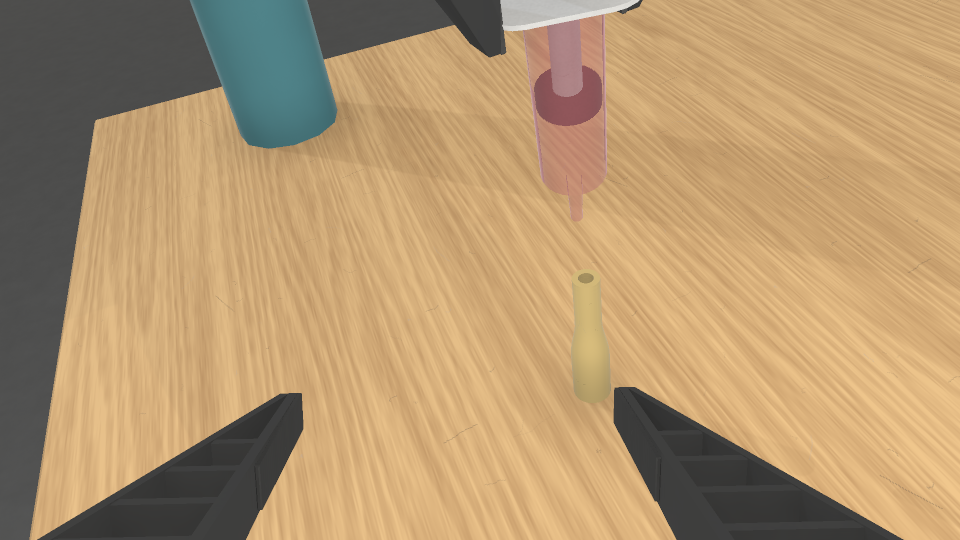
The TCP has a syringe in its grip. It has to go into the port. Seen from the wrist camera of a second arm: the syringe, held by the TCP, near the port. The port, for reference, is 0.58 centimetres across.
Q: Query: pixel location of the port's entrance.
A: x=585, y=278
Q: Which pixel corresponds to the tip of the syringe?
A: x=576, y=217
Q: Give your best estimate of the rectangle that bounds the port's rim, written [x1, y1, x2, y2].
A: [577, 273, 593, 283]
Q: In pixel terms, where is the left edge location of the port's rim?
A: x=577, y=278
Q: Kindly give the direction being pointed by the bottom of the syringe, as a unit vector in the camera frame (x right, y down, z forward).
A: [0.15, 0.57, 0.81]
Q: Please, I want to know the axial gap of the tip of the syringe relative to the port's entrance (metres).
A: 0.0251 m
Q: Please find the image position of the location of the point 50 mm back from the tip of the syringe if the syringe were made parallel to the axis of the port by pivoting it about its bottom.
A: x=568, y=85
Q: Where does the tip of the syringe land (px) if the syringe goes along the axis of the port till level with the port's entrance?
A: x=580, y=271
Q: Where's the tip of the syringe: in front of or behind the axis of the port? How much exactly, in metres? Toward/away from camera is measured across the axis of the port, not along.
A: behind, 0.0039 m
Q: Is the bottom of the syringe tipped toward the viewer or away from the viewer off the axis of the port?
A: away
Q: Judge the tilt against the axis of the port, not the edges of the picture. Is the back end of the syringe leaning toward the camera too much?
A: Yes
